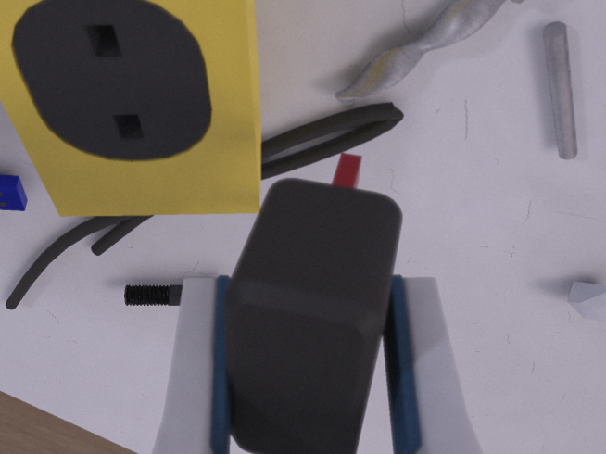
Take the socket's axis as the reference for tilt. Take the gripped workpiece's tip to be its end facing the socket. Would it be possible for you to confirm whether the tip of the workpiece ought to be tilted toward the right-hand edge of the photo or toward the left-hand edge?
It ought to be tilted toward the left-hand edge.

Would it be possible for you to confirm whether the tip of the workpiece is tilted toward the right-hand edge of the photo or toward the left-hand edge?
It is tilted toward the right-hand edge.

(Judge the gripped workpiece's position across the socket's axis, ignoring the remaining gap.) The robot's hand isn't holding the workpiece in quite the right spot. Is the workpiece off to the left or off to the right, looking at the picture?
It's off to the right.

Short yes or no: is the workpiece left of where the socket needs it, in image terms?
No

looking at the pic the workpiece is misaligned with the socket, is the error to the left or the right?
to the right

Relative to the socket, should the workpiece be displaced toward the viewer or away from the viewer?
Toward the viewer

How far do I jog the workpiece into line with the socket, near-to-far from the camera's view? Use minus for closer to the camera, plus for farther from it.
-18.2 mm

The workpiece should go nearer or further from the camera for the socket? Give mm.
Nearer, 18.2 mm.

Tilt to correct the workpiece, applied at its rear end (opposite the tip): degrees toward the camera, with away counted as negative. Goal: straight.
-14°

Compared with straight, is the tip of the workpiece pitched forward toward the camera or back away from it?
The tip is pitched back away from the camera.

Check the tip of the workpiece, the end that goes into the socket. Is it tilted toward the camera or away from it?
Away from it
